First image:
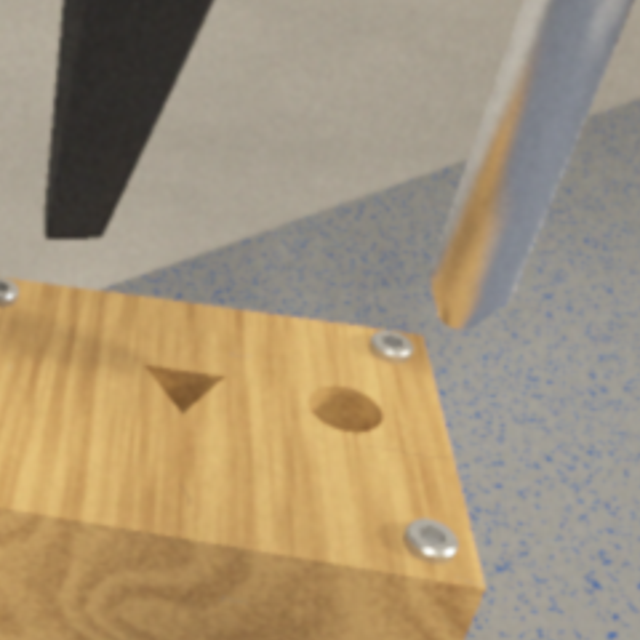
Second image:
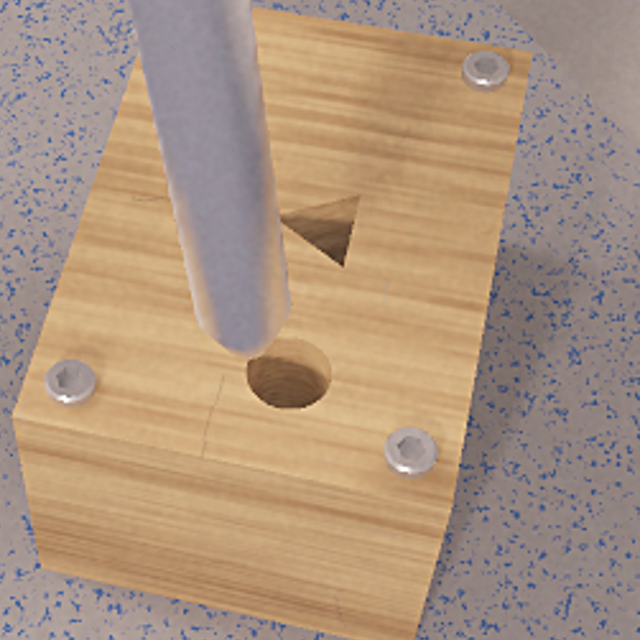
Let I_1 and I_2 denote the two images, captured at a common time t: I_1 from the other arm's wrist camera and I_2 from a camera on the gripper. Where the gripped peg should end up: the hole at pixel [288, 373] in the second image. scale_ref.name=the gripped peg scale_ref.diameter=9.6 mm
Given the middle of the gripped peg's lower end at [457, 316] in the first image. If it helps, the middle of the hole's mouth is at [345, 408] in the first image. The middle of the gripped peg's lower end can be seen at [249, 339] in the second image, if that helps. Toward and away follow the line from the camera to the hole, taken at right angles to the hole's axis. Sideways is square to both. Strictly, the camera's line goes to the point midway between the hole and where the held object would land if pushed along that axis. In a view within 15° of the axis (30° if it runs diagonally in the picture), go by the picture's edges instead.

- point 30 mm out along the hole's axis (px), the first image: [399, 220]
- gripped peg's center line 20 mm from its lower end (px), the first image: [507, 187]
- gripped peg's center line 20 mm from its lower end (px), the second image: [226, 213]
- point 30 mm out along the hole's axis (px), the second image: [303, 211]
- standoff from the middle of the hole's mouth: 19.3 mm
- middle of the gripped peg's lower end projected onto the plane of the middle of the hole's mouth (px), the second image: [244, 434]
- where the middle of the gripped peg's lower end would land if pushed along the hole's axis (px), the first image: [418, 434]
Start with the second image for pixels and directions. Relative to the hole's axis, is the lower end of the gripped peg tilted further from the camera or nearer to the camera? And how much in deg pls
2° nearer
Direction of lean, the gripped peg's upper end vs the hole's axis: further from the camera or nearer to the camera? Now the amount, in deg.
2° further
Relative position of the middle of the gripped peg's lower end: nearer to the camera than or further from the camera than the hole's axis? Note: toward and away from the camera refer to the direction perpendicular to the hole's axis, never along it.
nearer
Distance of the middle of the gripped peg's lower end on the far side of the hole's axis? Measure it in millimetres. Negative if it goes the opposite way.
-8.6
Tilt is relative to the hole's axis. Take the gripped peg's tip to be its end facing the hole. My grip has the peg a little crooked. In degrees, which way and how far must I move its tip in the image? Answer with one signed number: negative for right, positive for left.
8°
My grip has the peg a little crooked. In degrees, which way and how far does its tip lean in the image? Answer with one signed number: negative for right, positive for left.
-8°
